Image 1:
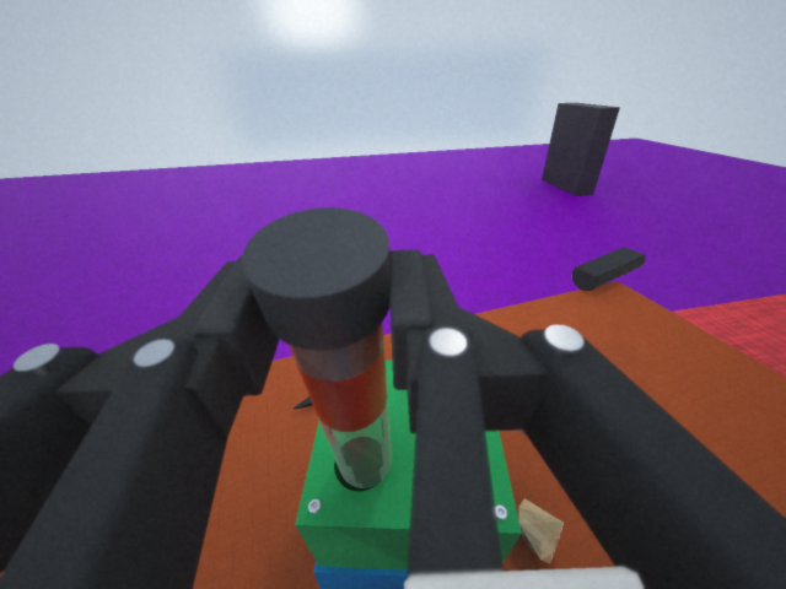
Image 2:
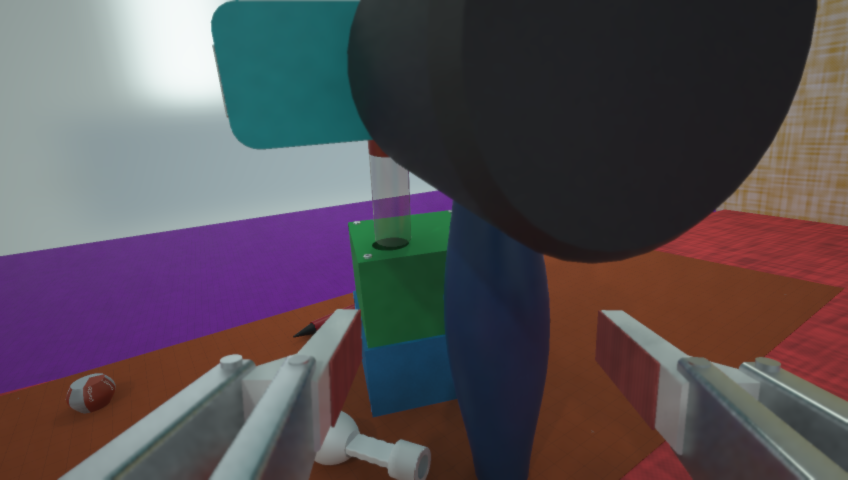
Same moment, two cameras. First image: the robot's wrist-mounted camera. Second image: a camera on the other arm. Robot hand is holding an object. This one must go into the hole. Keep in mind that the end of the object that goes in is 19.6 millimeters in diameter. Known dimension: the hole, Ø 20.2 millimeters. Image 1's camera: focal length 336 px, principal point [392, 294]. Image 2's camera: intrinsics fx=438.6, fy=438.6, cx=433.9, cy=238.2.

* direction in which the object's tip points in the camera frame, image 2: [0.01, 0.90, 0.44]
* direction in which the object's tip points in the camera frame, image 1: [0.02, 0.70, 0.71]
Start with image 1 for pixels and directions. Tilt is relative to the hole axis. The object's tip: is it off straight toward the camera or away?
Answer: Away, by 7°.
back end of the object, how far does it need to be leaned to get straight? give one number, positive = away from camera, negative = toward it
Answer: +7°
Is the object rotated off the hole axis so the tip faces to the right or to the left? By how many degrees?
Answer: 1° right
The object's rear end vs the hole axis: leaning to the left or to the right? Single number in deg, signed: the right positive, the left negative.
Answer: -1
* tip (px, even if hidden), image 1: [365, 459]
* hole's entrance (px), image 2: [390, 243]
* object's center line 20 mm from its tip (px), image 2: [391, 205]
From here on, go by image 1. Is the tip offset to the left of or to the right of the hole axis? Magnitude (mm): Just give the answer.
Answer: 2 mm right
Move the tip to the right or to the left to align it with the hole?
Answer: left
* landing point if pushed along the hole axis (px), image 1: [365, 462]
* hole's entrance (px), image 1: [361, 462]
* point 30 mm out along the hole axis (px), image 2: [385, 190]
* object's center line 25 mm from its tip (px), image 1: [359, 431]
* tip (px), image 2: [393, 239]
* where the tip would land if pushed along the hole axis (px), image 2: [393, 243]
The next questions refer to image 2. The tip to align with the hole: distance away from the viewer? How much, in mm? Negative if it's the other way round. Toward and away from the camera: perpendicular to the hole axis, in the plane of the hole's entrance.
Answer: 0
